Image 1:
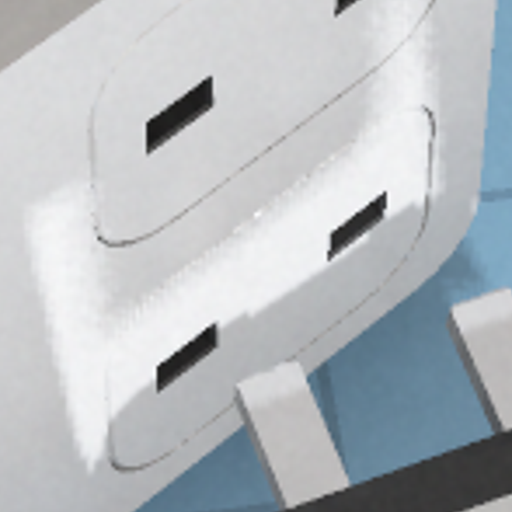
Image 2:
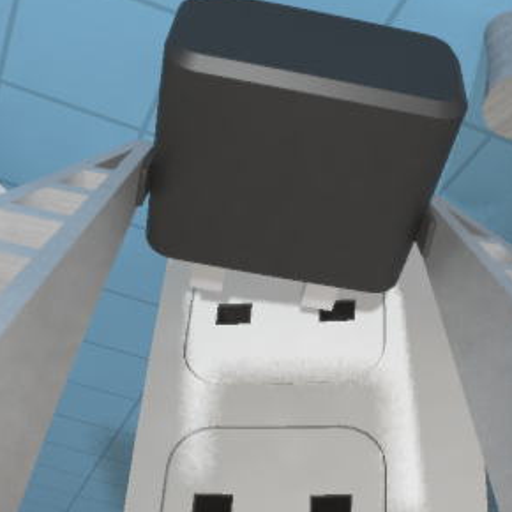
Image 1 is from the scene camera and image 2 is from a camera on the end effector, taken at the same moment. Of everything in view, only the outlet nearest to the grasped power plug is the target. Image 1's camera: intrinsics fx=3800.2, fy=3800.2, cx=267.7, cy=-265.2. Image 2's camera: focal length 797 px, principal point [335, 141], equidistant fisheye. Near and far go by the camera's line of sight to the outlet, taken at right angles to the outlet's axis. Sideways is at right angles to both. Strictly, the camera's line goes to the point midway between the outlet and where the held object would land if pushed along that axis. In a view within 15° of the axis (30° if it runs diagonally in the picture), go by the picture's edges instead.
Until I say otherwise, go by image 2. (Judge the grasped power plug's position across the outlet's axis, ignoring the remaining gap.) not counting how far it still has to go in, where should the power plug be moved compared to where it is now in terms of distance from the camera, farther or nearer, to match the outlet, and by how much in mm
farther, 1 mm
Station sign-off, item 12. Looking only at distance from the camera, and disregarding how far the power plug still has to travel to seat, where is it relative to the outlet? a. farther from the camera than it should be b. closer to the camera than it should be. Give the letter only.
b
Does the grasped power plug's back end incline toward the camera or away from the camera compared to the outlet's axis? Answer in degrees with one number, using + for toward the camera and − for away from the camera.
-0.7
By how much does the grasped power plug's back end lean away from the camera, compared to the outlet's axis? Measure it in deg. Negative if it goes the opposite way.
+0.7
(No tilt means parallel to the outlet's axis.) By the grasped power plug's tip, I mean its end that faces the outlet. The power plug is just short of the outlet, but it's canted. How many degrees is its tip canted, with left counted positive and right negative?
+20.8°
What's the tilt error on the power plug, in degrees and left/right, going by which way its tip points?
20.8° left
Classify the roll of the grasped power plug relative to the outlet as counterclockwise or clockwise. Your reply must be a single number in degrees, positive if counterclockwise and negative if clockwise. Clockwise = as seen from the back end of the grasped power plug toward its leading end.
0.0
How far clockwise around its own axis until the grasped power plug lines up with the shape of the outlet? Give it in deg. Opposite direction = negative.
0.0
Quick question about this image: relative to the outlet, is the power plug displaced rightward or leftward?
It's displaced leftward.
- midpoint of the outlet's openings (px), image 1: [273, 290]
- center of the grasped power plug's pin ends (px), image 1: [370, 338]
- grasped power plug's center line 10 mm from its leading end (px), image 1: [411, 431]
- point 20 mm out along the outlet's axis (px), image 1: [412, 429]
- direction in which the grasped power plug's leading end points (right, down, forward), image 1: [-0.37, -0.81, 0.46]
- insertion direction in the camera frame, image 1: [-0.66, -0.59, 0.46]
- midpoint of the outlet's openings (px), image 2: [284, 312]
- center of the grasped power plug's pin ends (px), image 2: [261, 293]
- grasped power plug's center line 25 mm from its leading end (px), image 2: [283, 202]
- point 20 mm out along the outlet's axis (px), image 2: [266, 256]
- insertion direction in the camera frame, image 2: [0.12, 0.70, 0.71]
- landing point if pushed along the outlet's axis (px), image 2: [271, 322]
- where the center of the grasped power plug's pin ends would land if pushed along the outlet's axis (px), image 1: [293, 262]
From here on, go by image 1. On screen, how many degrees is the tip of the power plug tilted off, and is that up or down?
20.8°, up
